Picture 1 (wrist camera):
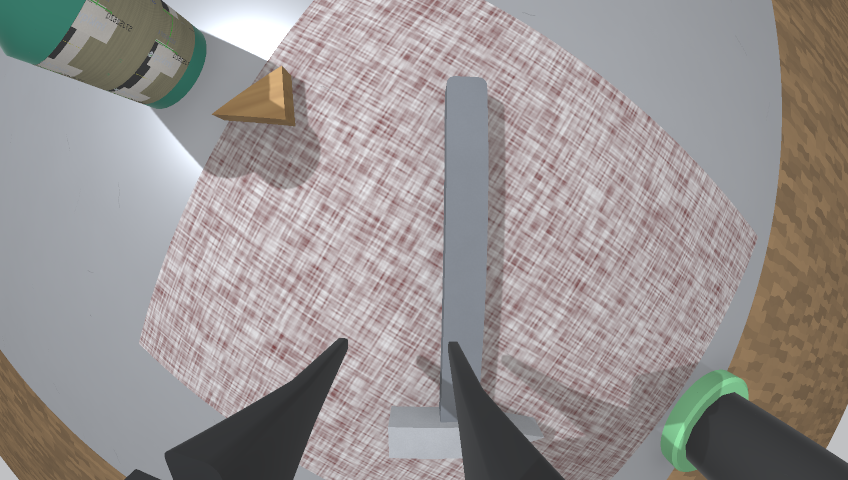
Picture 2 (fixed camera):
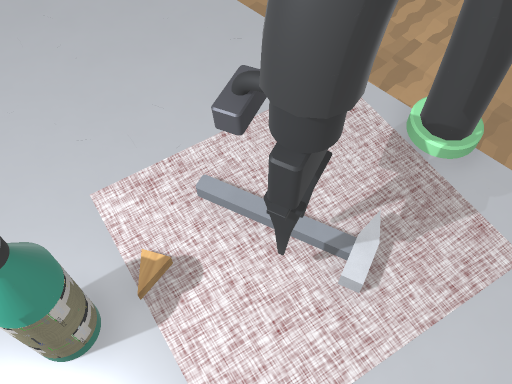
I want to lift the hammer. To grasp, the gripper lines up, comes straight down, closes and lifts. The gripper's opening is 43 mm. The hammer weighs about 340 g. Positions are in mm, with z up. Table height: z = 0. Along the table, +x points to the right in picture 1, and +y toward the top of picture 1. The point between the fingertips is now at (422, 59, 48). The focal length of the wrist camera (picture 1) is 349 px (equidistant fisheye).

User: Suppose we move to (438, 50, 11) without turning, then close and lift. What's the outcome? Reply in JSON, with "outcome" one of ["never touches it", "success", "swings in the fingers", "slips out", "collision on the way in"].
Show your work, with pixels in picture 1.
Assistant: Open fingertips: (392, 335) and (472, 336)
Their height above the table: 11 mm
Way in: a finger hits the hammer at (475, 336).
Answer: {"outcome": "collision on the way in"}

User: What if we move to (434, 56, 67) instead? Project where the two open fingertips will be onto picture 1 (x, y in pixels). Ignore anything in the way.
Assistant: (369, 370) and (483, 372)

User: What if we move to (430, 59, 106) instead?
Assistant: (335, 417) and (491, 421)
